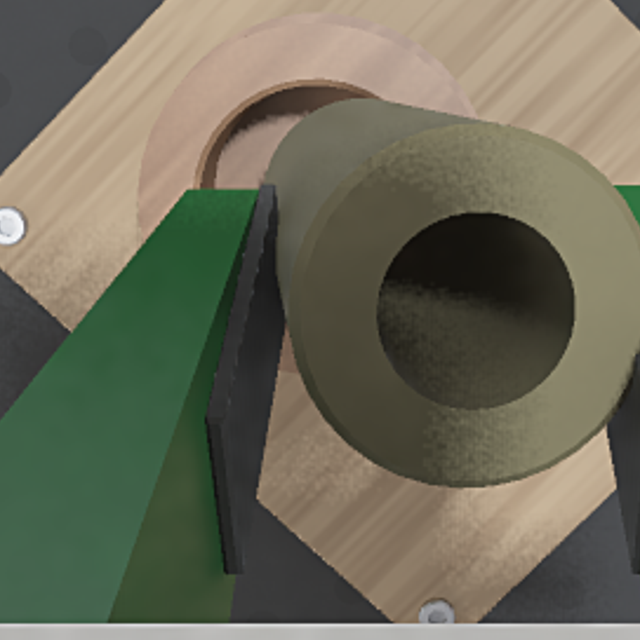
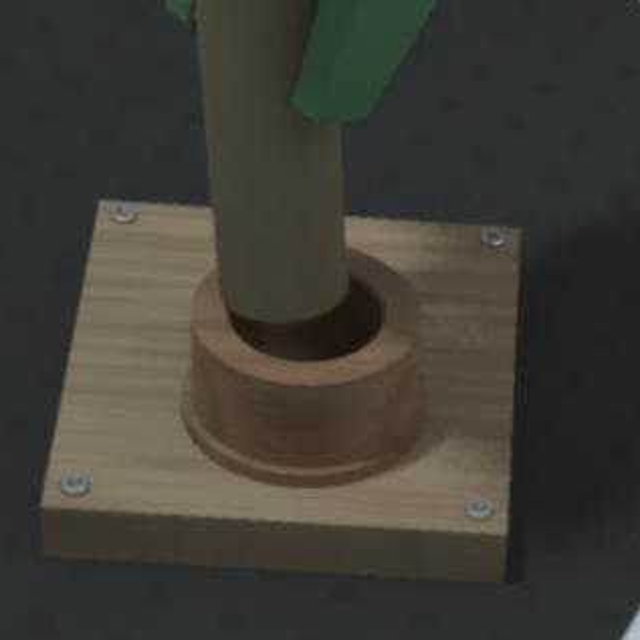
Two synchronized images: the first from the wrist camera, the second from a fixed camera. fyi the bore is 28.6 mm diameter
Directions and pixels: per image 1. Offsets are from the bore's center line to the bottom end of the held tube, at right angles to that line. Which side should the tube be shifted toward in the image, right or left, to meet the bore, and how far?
Left, 6 mm
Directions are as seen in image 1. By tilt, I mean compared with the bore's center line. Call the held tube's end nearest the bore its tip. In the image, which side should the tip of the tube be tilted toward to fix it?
Right
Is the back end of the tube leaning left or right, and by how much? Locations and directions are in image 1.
Right, 5°
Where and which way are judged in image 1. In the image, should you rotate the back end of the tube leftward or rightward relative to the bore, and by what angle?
Leftward, 5°
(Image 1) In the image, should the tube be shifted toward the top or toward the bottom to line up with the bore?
Toward the bottom
